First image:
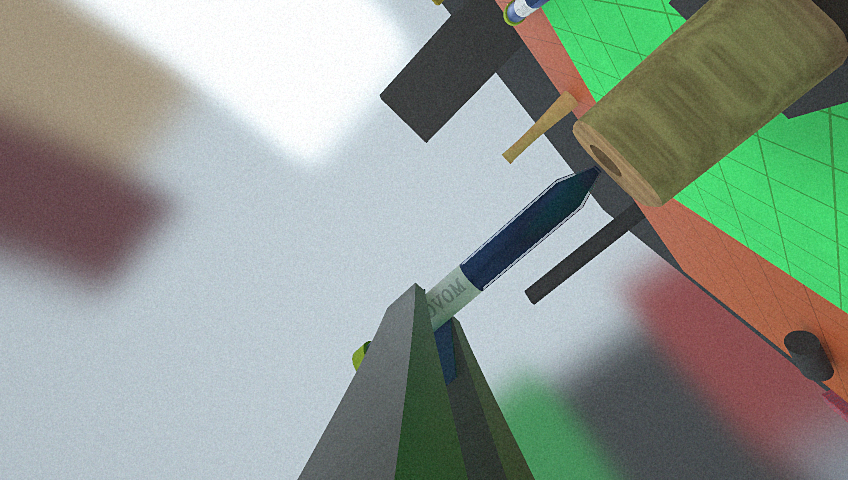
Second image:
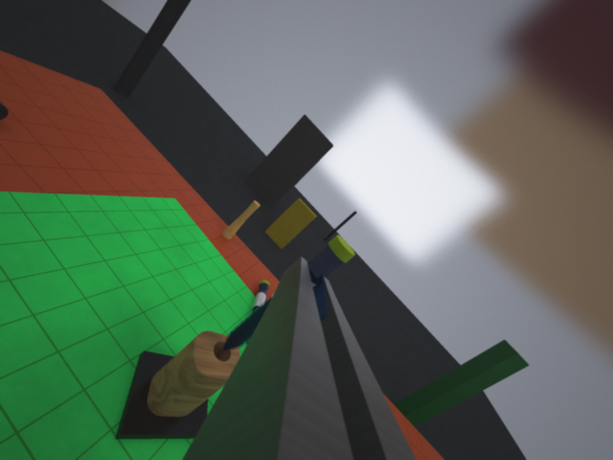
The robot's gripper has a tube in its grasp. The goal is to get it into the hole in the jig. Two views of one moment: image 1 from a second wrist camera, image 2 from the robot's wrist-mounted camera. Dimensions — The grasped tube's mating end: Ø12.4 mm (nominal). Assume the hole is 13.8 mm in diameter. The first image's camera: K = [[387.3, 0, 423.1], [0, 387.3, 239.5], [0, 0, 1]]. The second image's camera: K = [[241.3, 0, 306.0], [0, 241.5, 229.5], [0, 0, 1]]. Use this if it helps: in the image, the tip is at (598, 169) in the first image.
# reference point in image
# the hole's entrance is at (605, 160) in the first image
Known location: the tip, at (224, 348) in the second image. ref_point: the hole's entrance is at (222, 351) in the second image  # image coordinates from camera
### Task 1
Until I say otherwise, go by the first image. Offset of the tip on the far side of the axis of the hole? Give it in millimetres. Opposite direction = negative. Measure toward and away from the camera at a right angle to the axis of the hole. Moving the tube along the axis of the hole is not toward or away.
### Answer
0
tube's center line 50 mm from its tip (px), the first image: (480, 269)
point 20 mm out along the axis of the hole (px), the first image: (555, 203)
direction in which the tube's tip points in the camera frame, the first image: [0.71, -0.66, -0.26]
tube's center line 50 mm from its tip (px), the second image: (274, 306)
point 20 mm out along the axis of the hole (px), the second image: (241, 335)
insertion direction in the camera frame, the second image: [-0.71, 0.66, 0.26]
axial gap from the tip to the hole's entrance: 3 mm
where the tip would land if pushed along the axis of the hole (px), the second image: (221, 351)
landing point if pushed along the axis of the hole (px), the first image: (606, 161)
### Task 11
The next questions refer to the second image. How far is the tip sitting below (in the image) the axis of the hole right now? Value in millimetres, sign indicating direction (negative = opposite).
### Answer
0
